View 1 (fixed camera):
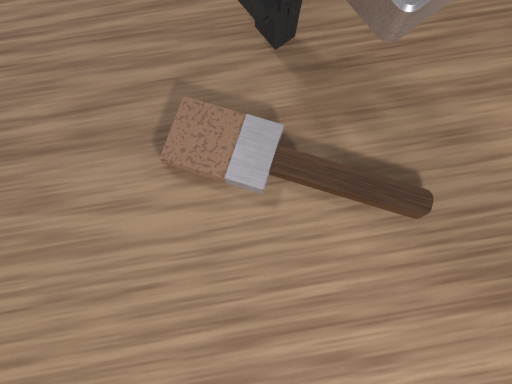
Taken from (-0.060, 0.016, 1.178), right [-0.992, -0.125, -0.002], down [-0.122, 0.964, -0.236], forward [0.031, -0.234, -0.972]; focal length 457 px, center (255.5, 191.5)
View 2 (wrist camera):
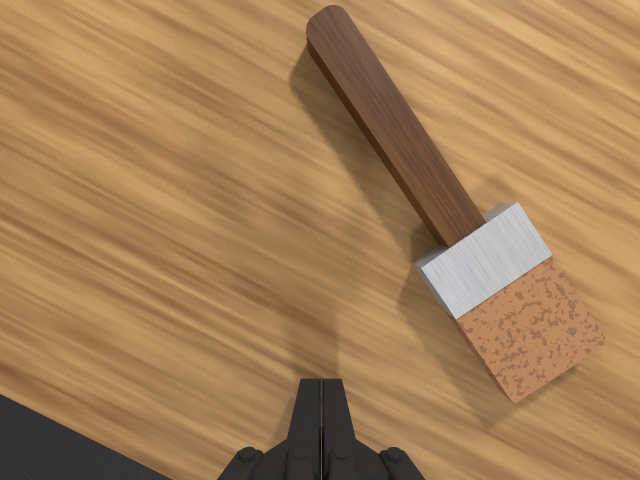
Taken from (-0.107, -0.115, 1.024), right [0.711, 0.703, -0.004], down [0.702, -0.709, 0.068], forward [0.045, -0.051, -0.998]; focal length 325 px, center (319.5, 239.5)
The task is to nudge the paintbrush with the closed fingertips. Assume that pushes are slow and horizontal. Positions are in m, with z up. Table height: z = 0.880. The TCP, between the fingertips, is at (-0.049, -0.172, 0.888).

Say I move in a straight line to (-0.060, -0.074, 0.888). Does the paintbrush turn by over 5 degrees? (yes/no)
no

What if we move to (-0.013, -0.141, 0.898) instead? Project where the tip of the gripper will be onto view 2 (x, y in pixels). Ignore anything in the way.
(439, 427)
